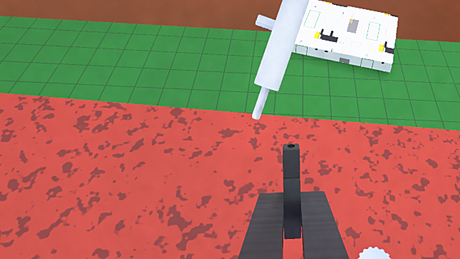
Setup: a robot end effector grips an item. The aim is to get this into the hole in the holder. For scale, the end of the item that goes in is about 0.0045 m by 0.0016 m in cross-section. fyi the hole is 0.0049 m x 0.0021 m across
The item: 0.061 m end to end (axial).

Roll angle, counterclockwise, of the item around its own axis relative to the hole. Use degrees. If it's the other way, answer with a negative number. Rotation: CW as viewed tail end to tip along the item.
2

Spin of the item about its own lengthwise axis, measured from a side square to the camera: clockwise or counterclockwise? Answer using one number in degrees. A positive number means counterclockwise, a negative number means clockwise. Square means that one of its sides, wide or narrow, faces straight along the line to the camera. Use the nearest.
0

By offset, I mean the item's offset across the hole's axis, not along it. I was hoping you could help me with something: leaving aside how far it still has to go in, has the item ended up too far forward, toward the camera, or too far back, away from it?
forward

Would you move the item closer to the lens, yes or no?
No

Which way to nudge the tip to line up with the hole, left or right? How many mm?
8 mm right

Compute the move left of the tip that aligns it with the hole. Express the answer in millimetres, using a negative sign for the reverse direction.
-8

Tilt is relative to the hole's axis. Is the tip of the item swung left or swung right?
It's swung left.

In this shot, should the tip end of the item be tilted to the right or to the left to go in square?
It should be tilted to the right.
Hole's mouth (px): (291, 145)
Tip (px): (255, 117)
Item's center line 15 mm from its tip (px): (280, 46)
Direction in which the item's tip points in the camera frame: [-0.33, 0.95, -0.03]
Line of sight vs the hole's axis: 79°
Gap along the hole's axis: 12 mm
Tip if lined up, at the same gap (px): (290, 103)
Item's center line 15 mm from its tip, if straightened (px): (254, 42)
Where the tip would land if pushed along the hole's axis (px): (256, 176)
